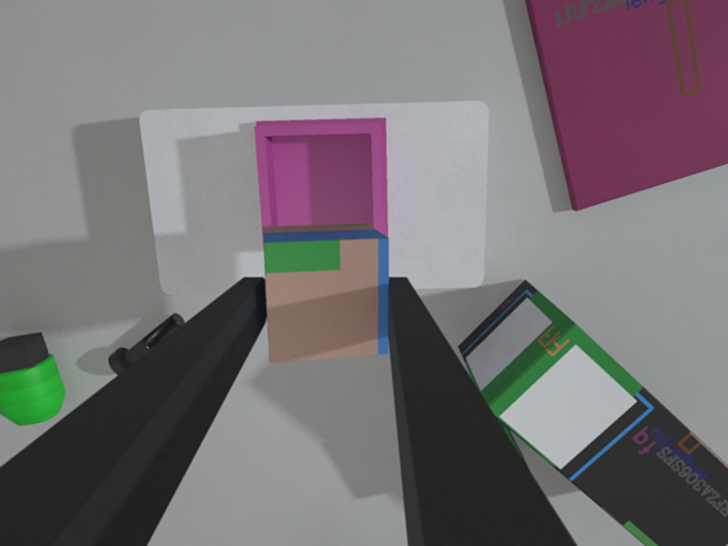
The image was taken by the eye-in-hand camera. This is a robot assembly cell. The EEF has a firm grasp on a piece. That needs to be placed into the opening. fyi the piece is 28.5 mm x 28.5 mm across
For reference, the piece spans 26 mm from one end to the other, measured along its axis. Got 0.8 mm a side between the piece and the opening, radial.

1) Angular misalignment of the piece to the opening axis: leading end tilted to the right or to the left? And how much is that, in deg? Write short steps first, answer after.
Leading end at (317, 275)
20 mm back along its center line: (325, 294)
If it were straight, that would be at (309, 295)
The difference has a component of 16.4 px to the right
At about 4.12 px/mm, that's 16.4 / 4.12 = 4.0 mm
Its tail end leans asin(4.0 / 20) = 12° that way, so its leading end points to the left
So: Left, 12°
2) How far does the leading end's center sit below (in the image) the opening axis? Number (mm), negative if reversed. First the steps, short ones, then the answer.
Leading end at (317, 275), opening at (320, 188)
Gap along the axis ≈ 11.9 mm
Pushed straight in, it lands at (320, 266)
Its miss has a component of 77.5 px toward the bottom of the picture
Scale that way ≈ 3.37 px/mm
Offset = 77.5 / 3.37 = 23.0 mm
So: 23.0
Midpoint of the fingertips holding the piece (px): (326, 297)
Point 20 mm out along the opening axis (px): (313, 195)
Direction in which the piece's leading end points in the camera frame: [-0.20, -0.24, 0.95]
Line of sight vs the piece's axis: 14°
